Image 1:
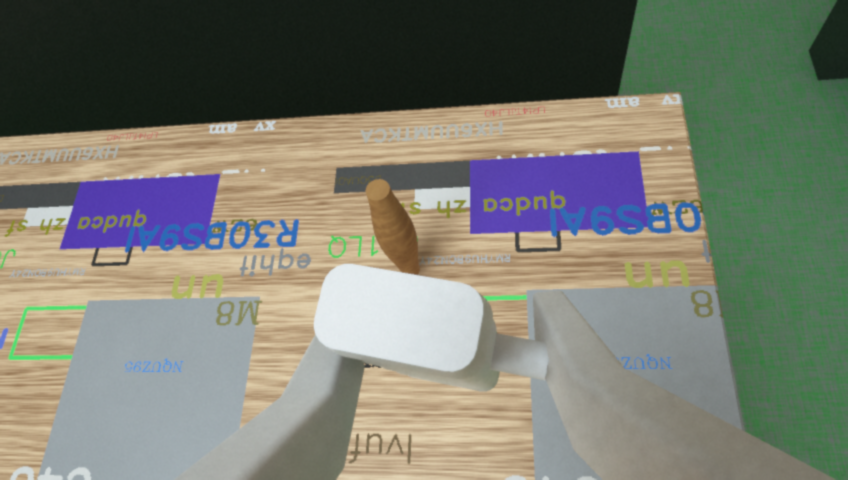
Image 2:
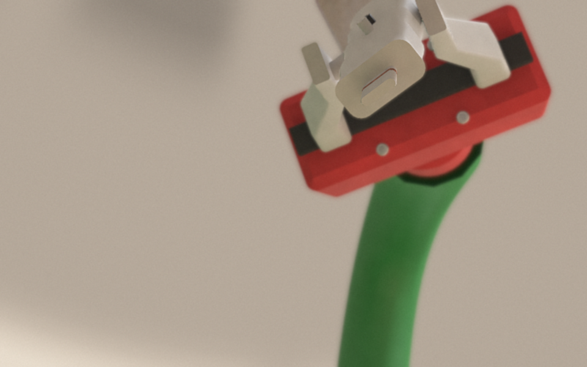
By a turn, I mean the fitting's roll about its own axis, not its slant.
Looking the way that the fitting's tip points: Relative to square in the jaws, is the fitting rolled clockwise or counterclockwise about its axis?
Clockwise

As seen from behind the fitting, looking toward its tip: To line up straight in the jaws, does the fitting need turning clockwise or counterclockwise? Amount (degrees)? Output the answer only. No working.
Counterclockwise, 16.0 degrees

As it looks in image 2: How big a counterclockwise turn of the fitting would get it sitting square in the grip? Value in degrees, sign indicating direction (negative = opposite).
-16.0

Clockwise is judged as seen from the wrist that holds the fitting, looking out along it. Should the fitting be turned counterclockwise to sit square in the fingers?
Yes
